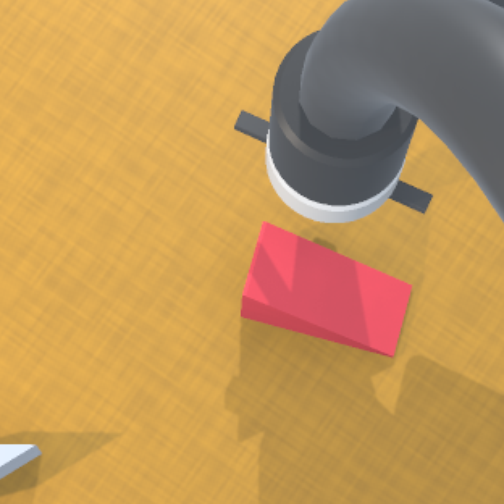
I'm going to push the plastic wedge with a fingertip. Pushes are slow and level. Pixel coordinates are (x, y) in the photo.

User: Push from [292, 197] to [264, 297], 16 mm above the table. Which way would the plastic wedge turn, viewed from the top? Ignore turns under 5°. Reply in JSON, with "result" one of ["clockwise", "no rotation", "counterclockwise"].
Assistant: {"result": "counterclockwise"}

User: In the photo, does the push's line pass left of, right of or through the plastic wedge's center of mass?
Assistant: Left of it

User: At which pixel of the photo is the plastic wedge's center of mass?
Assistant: [305, 288]

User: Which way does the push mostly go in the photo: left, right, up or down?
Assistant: down
